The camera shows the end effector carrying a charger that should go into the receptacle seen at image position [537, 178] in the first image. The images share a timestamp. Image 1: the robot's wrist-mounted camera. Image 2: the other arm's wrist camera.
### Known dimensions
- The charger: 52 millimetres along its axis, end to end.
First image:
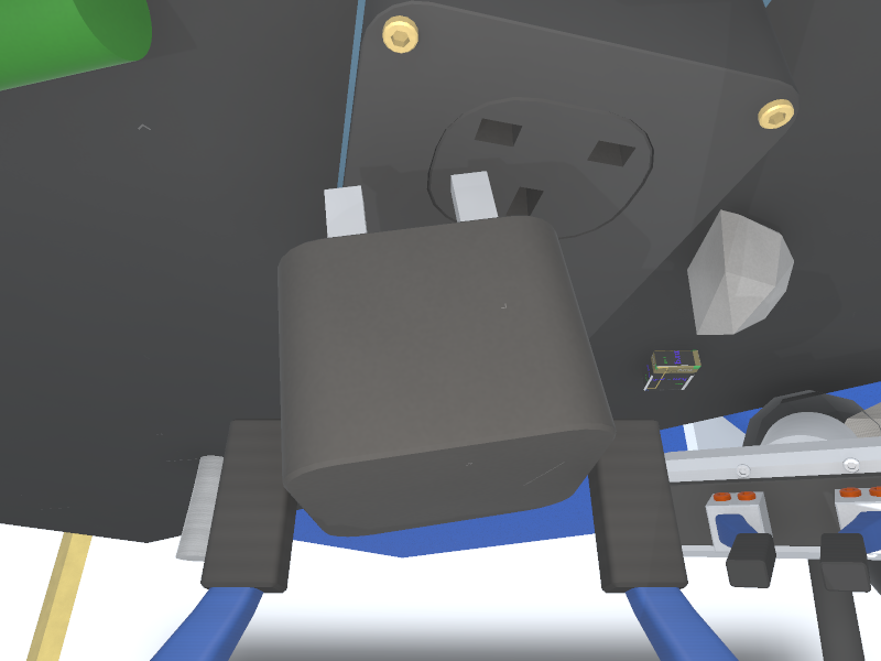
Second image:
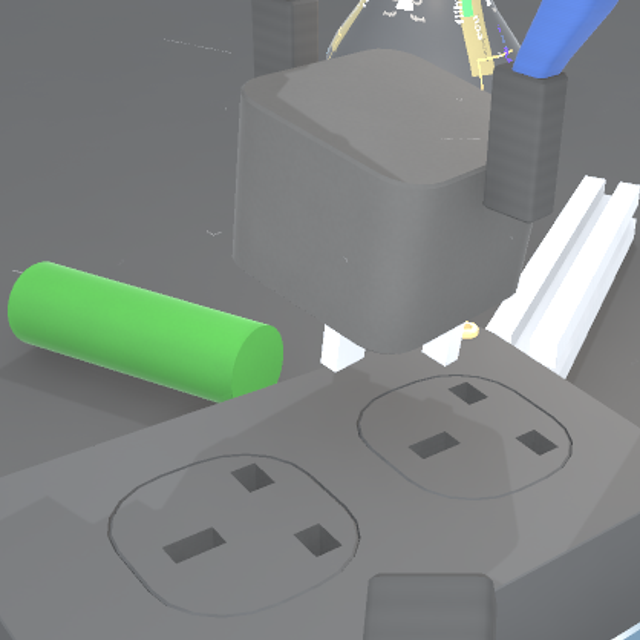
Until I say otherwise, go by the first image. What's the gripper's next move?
Tilt the charger's rear end 9° left, pivoting on its tip. Turn it 13° clockwise, as seen from its rear end. Shift the charger 24.8 mm right. Then slide it straight in.

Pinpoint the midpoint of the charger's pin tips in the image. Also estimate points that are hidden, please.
[409, 221]

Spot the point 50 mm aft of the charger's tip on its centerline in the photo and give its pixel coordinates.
[450, 479]

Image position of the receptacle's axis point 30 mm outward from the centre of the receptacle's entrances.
[548, 311]

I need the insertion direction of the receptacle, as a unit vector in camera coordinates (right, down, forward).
[0.01, -0.88, 0.47]

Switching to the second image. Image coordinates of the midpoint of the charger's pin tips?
[368, 348]

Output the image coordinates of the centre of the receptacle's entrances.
[464, 432]

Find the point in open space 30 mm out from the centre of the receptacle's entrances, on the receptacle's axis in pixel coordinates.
[470, 298]

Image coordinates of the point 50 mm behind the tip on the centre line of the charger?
[401, 120]

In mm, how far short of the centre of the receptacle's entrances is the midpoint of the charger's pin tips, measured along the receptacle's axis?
9.8 mm

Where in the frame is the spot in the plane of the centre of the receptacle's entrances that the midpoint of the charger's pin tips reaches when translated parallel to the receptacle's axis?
[368, 389]

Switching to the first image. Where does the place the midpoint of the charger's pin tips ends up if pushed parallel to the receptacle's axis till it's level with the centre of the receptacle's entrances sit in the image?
[411, 181]
